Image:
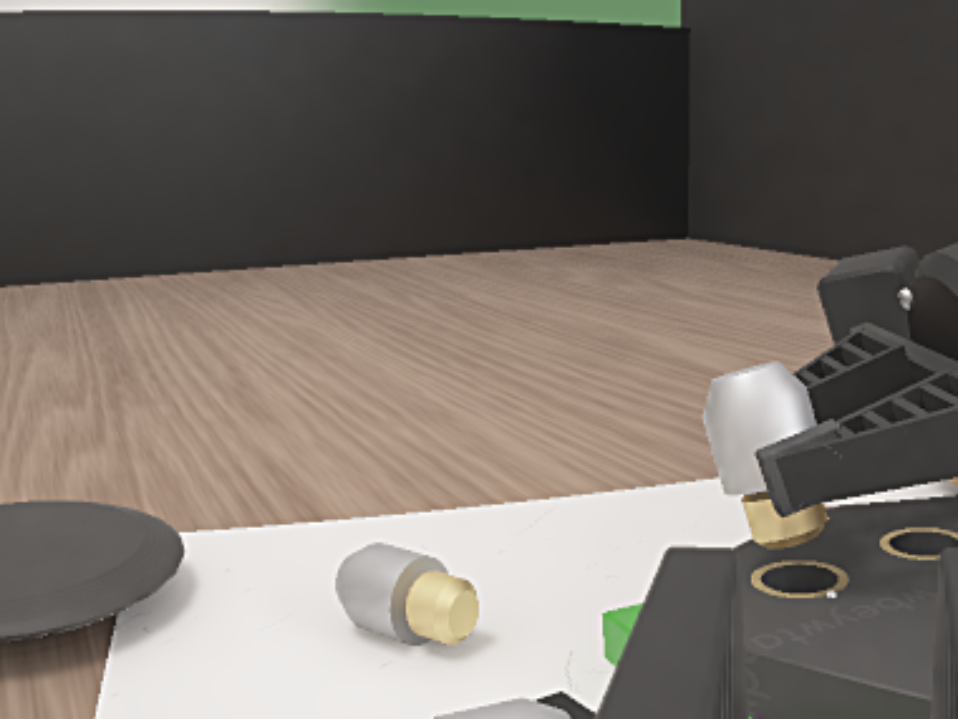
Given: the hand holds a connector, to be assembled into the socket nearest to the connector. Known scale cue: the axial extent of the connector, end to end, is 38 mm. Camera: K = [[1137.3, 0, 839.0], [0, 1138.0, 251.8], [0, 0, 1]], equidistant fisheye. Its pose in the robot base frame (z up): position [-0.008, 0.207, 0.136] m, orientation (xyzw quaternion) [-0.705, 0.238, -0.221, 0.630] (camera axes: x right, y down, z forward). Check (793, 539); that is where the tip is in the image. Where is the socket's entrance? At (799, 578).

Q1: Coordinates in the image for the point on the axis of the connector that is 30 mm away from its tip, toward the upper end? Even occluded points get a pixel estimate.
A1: (755, 407)
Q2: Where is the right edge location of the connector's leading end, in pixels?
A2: (819, 532)
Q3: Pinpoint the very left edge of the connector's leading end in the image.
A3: (767, 546)
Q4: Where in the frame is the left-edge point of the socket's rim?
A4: (760, 578)
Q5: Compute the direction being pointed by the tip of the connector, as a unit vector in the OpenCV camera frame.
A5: [0.26, 0.96, -0.01]
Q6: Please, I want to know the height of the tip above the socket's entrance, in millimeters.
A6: 9.7 mm
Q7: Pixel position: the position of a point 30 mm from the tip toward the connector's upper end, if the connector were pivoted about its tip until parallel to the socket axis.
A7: (793, 405)
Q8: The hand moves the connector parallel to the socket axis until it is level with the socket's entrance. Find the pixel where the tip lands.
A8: (793, 581)
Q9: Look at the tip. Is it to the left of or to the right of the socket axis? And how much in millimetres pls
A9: Left, 1.4 mm
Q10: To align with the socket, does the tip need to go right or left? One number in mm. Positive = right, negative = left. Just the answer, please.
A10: 1.4
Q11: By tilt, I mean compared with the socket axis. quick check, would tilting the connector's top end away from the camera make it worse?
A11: yes
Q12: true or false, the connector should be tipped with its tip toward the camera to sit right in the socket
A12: false
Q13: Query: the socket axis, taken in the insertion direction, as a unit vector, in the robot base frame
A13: [0.00, 0.00, -1.00]
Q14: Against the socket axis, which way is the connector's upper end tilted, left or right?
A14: Left
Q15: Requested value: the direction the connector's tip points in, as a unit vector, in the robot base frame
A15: [0.14, -0.26, -0.95]
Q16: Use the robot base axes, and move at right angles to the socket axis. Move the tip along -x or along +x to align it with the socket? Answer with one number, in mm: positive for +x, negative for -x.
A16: 1.9
